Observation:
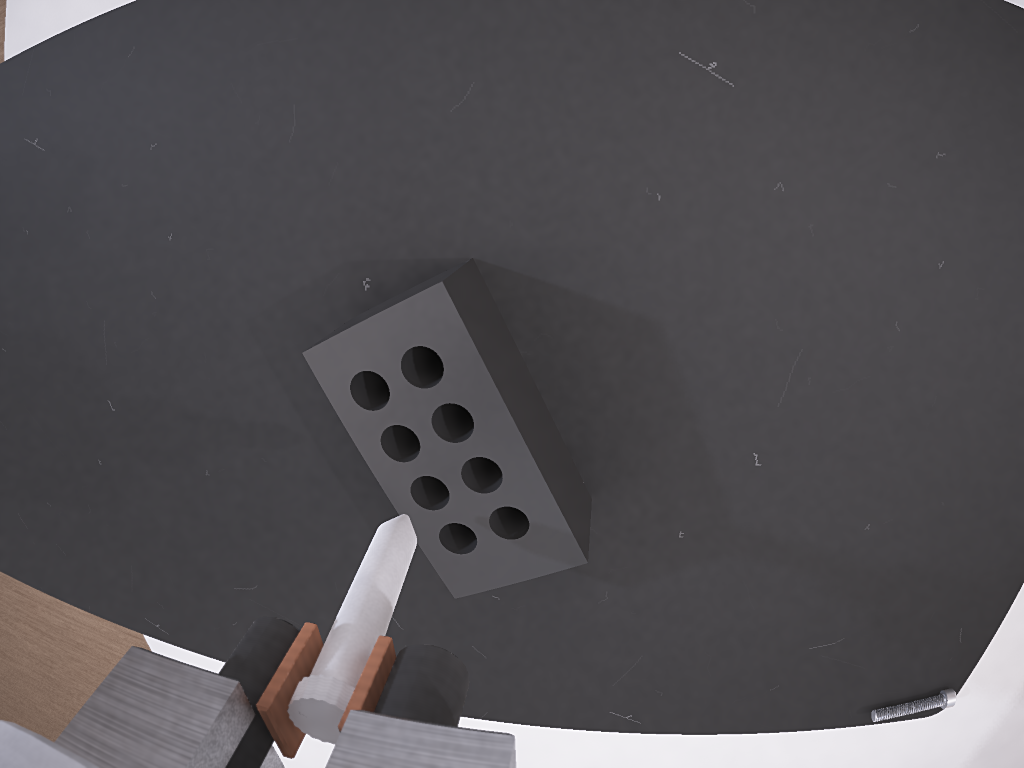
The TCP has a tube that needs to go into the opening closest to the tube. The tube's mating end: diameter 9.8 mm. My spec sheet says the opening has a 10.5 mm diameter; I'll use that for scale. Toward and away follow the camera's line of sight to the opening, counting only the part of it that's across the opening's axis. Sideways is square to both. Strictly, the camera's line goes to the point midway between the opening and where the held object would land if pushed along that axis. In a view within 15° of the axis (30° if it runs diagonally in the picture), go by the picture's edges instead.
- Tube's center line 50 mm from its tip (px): (345, 665)
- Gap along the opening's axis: 10 mm
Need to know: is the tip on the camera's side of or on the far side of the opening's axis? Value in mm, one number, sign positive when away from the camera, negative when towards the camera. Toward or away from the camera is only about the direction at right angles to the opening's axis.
+3
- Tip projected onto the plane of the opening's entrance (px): (416, 496)
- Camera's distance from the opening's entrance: 15.0 cm
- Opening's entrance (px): (429, 493)
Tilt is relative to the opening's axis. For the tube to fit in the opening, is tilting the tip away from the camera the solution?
No
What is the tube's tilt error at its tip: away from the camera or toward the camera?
The tip is off by 5° away from the camera.
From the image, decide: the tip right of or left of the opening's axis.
Left
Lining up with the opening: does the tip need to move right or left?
Right
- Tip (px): (404, 518)
